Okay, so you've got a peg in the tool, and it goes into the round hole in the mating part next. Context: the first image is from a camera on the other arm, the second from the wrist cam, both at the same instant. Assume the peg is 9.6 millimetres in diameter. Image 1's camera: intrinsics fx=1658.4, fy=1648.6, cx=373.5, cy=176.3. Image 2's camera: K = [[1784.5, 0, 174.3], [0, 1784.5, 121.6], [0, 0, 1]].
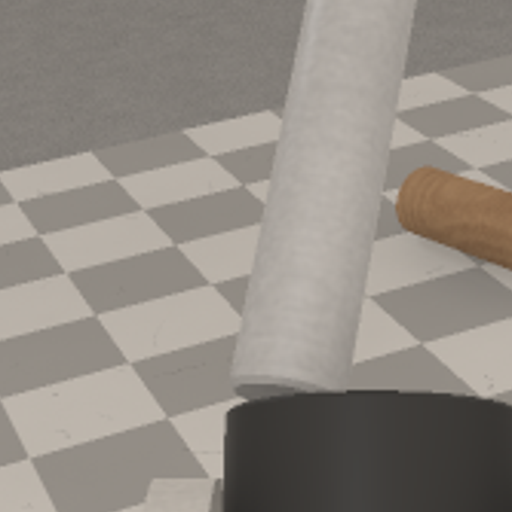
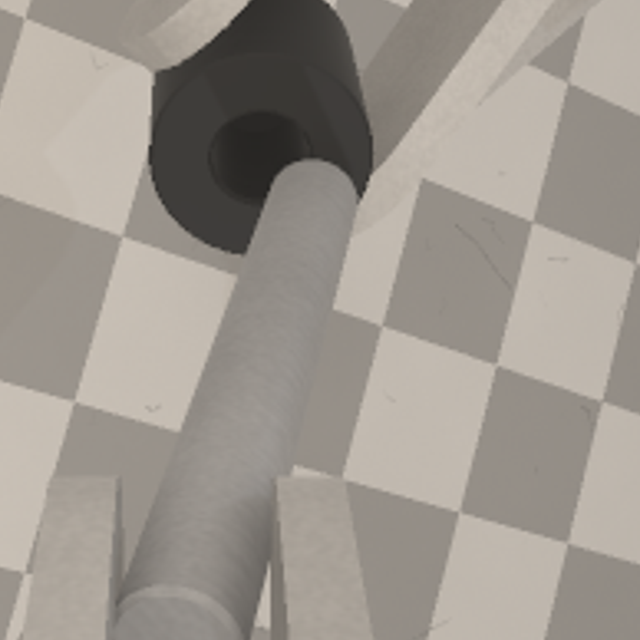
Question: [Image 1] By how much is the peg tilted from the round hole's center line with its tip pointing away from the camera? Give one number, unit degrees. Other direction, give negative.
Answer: -5
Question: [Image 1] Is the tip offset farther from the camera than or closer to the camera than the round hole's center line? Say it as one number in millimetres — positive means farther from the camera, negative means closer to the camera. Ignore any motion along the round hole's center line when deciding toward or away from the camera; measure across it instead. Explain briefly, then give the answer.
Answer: Image 1: tip at (285, 399), round hole at (374, 413)
Image 2: tip at (314, 199), round hole at (261, 158)
Let g be the gap along the axis, d the offset away from image 1's camera, and s the offset to the right in image 1
s ≈ -7.2 mm
In image 1 it looks 1.1 mm out along the axis: 0.99 g - 0.14 d = 1.1
In image 2 it looks 5.3 mm across the axis (right is positive): -0.77 d - 0.63 s = 5.3
Solving: g = 1.0 mm, d = -1.0 mm
=> -1.0
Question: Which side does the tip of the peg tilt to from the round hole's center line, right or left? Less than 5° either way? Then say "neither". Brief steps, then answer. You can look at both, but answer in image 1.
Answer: Tip at (285, 399)
30 mm back along its center line: (348, 69)
If it were straight, that would be at (291, 51)
The difference has a component of 56.9 px right
At about 11.58 px/mm, that's 56.9 / 11.58 = 4.9 mm
Its back end leans asin(4.9 / 30) = 9° that way, so its tip points left
=> Left
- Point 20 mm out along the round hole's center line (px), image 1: (374, 177)
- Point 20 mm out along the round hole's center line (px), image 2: (268, 244)
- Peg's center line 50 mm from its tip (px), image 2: (241, 432)
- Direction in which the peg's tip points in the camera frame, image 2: [0.19, -0.34, 0.92]
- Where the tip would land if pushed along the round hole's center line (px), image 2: (313, 195)
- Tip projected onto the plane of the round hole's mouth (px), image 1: (285, 410)
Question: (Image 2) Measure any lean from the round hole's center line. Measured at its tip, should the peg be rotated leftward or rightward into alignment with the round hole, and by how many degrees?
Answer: Leftward, 10°
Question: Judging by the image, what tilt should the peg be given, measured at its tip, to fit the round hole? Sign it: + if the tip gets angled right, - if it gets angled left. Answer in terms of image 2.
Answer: -10°
